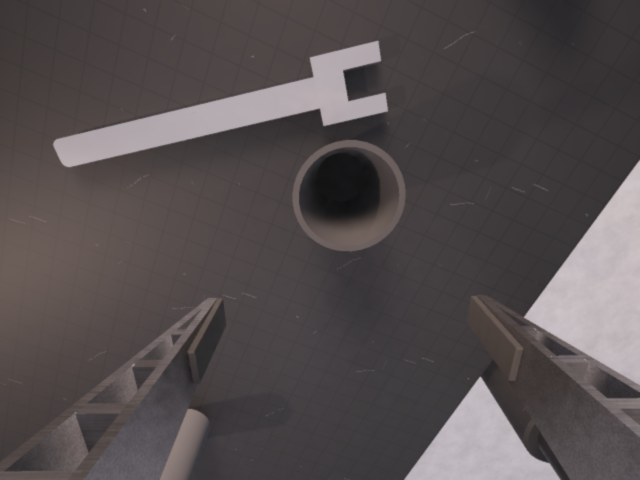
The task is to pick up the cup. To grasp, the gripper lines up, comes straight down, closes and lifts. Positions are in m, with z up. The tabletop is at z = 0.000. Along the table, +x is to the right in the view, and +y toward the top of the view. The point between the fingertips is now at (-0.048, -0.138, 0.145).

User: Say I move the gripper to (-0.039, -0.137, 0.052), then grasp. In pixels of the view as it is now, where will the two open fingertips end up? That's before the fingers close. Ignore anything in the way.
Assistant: (275, 233) and (421, 231)

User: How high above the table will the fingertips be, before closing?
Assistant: 0.052 m

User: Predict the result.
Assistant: It slips out as the fingers close.
